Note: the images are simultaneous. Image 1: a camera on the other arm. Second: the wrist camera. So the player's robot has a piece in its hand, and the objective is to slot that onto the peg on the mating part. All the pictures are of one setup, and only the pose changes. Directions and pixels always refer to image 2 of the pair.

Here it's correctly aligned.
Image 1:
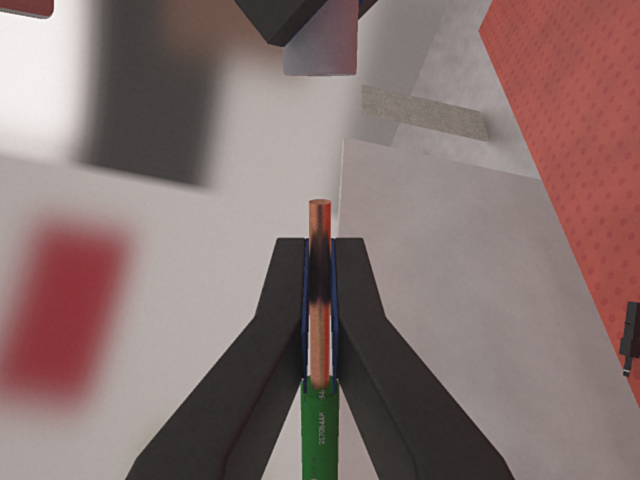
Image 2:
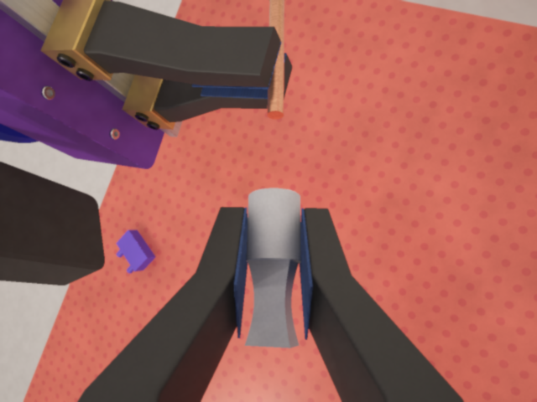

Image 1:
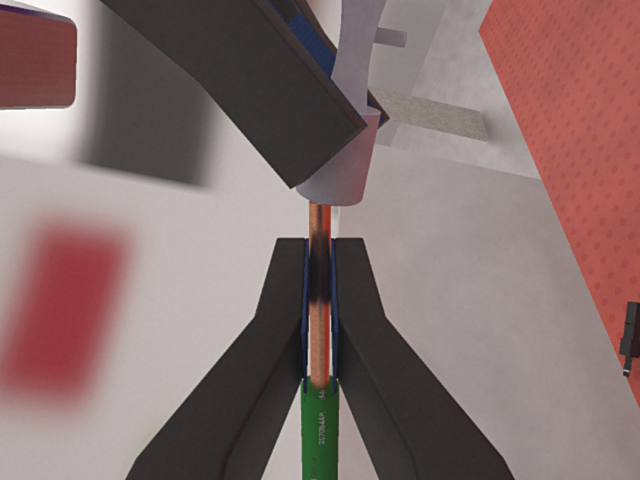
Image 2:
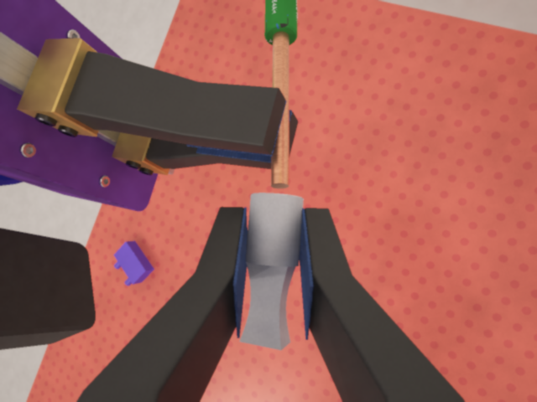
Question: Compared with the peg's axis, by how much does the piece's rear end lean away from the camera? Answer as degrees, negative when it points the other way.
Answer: 11
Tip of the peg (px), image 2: (279, 186)

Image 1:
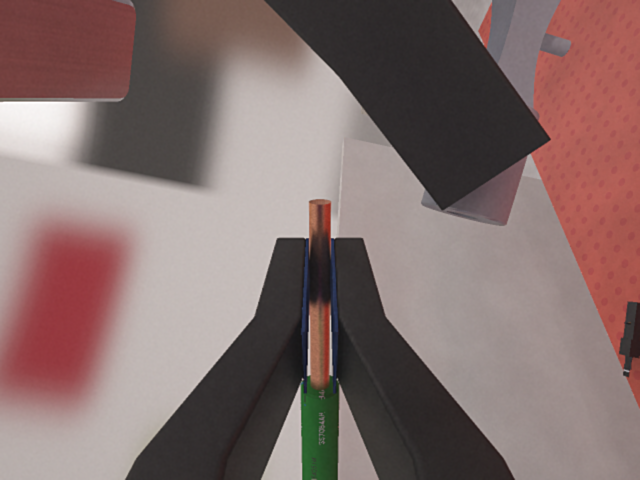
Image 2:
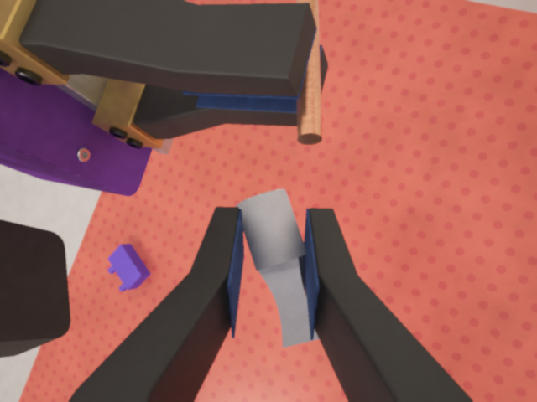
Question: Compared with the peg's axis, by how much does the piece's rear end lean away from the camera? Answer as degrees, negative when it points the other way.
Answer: 10
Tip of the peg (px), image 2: (309, 139)
